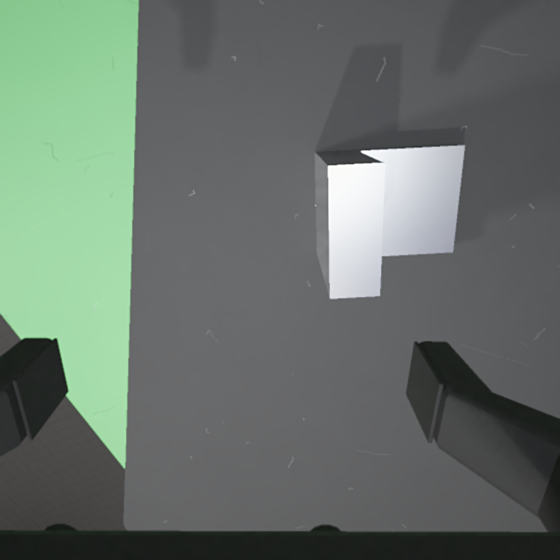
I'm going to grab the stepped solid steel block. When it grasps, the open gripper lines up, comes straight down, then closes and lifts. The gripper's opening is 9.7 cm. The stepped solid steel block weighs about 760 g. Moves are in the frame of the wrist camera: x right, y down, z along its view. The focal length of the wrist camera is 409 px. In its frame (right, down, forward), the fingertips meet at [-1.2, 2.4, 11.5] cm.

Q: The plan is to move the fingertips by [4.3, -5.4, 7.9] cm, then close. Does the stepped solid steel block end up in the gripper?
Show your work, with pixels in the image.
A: Open fingertips: [244, 215] and [447, 218]
Their height above the table: 2.6 cm
Way in: clear.
The fingers overlap it by 3.4 cm from their tips.
Width at the pads: 2.1 cm
Once gripped, the pads press on it head-on.
Weight: about 760 g
Center of mass: [363, 212], 1.1 cm horizontally from the middle of where it's gripped
The pads can hold that.
Answer: Yes

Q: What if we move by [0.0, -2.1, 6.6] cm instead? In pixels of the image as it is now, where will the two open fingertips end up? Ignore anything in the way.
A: [142, 285] and [362, 288]

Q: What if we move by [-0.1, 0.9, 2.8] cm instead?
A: [101, 374] and [380, 376]
